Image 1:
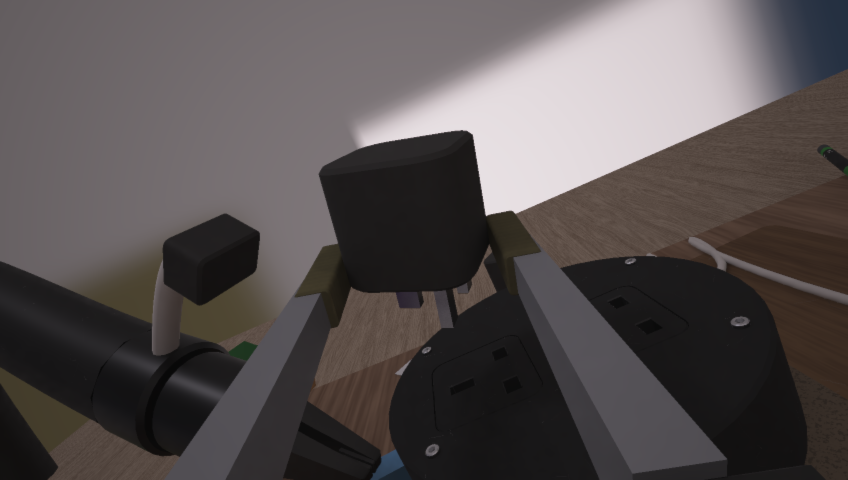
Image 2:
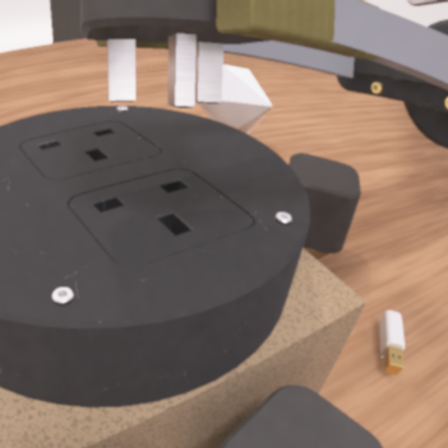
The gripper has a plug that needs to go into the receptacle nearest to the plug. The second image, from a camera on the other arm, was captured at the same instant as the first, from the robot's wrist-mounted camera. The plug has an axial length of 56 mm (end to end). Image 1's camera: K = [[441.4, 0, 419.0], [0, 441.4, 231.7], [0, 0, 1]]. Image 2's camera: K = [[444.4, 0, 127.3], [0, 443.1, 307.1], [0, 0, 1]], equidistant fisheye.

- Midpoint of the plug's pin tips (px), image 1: [431, 306]
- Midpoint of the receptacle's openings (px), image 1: [480, 377]
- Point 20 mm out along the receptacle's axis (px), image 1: [458, 330]
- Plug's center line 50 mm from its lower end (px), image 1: [401, 166]
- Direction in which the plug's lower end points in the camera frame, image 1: [0.20, 0.92, 0.33]
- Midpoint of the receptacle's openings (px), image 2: [159, 209]
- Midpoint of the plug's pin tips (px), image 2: [173, 104]
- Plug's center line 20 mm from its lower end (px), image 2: [174, 20]
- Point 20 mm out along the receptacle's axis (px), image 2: [162, 143]
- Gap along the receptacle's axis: 32 mm
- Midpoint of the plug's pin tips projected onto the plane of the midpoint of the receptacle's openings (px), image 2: [167, 217]
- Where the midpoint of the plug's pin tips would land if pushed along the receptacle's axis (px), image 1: [469, 382]
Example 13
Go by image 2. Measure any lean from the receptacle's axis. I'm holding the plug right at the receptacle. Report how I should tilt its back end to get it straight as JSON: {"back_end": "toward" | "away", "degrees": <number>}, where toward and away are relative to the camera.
{"back_end": "toward", "degrees": 15}
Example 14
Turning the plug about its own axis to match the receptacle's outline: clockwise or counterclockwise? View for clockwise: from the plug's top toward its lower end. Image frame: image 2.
Counterclockwise
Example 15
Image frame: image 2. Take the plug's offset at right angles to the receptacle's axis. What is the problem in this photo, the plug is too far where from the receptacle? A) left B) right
B
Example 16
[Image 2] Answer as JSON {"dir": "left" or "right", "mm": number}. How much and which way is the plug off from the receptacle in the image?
{"dir": "right", "mm": 2}
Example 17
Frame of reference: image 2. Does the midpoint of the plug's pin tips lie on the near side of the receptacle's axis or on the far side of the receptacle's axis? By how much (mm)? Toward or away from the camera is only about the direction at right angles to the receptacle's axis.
Near side, 4 mm
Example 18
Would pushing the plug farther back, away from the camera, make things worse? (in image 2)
No
